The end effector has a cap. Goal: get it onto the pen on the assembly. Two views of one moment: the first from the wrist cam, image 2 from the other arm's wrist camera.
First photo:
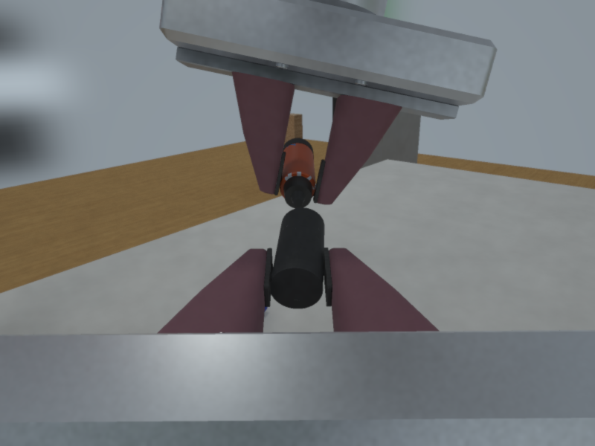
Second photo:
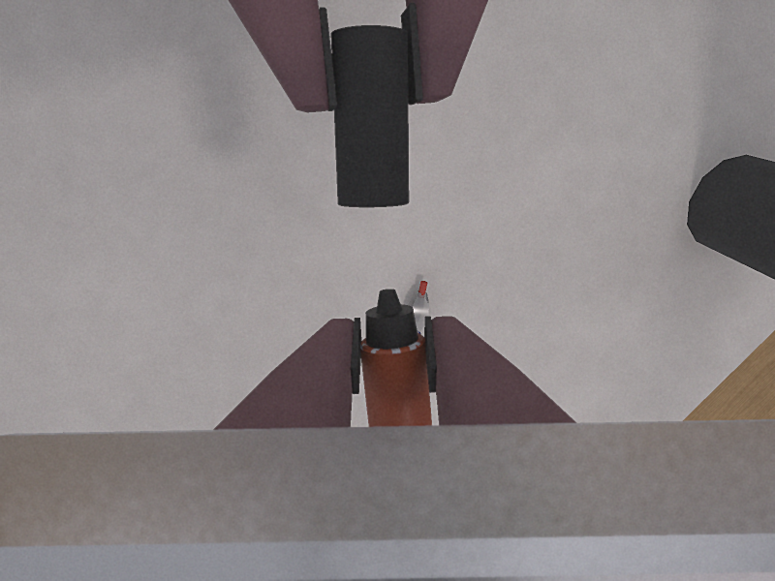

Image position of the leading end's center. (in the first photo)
[302, 225]
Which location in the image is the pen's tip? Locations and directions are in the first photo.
[298, 203]
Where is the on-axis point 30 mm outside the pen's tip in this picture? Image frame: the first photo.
[298, 240]
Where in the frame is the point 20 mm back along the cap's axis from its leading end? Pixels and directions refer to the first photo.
[299, 254]
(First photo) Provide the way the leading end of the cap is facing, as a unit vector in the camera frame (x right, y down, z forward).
[0.07, -0.53, 0.85]
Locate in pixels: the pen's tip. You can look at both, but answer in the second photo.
[387, 290]
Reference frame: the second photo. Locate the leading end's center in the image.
[373, 204]
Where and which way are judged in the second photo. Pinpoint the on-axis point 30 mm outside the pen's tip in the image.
[376, 177]
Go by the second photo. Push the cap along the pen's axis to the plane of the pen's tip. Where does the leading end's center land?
[382, 294]
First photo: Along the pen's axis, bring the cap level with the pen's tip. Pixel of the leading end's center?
[302, 197]
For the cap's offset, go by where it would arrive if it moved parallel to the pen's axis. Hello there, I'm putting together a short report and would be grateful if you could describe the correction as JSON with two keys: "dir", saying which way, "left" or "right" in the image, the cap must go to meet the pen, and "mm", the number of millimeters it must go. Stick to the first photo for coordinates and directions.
{"dir": "left", "mm": 2.0}
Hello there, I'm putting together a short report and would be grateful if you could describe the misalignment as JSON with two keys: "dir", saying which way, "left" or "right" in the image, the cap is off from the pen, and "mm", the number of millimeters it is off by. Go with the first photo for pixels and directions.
{"dir": "right", "mm": 2.0}
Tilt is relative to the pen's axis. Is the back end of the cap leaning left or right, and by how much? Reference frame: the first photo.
Left, 4°
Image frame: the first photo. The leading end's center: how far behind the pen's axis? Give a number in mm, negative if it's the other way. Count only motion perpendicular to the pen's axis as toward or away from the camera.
-3.0
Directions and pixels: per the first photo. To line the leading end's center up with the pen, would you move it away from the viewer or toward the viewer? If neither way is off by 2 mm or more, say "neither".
Away
